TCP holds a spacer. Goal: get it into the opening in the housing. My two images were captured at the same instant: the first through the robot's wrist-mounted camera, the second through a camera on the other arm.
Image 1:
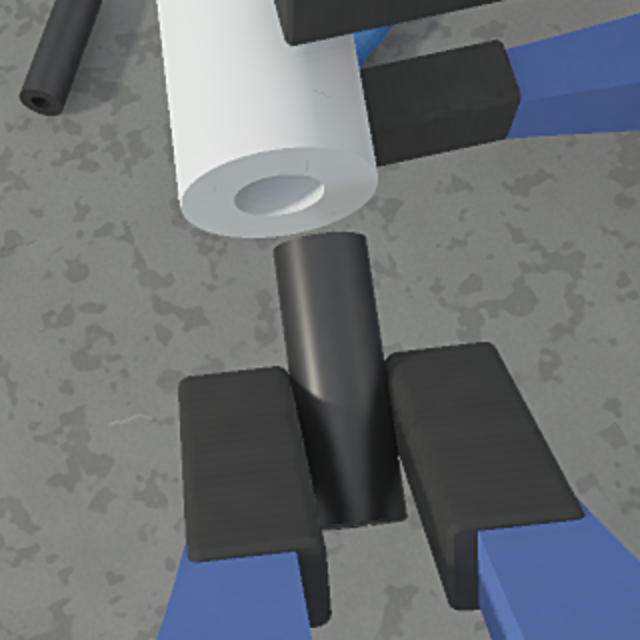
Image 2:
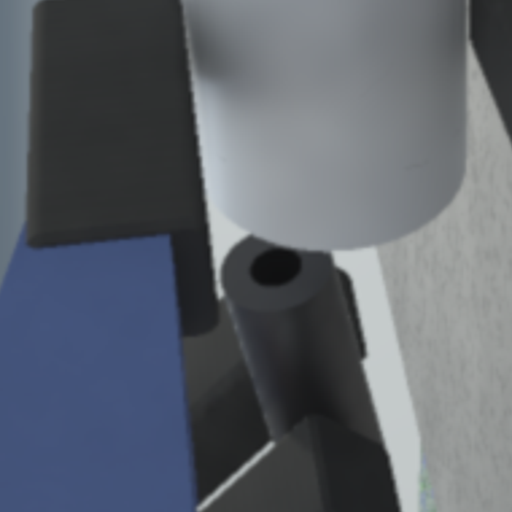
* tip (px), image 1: [319, 245]
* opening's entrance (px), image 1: [278, 195]
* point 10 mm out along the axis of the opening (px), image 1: [291, 281]
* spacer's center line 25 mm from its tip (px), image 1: [354, 494]
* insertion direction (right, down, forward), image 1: [-0.10, -0.93, 0.36]
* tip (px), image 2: [275, 267]
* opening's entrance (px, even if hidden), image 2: [331, 156]
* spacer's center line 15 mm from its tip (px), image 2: [312, 388]
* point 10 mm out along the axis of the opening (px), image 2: [336, 247]
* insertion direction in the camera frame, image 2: [-0.12, -0.83, -0.54]
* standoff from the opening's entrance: 8.6 mm
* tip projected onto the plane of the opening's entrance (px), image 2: [269, 188]
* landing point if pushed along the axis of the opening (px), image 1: [307, 169]

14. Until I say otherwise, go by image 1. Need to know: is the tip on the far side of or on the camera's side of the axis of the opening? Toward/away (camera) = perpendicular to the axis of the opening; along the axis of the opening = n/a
camera's side

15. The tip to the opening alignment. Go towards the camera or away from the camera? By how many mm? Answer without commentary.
away, 5.1 mm

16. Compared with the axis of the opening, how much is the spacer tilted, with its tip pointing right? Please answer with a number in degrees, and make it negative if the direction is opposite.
1

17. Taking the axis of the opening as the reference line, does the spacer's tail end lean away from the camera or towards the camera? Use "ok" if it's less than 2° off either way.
away

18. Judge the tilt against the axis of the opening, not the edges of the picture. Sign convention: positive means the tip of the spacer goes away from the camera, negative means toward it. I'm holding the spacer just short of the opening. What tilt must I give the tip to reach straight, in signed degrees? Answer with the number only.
9

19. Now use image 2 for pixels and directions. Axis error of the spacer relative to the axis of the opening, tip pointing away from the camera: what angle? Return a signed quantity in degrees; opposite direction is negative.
-1
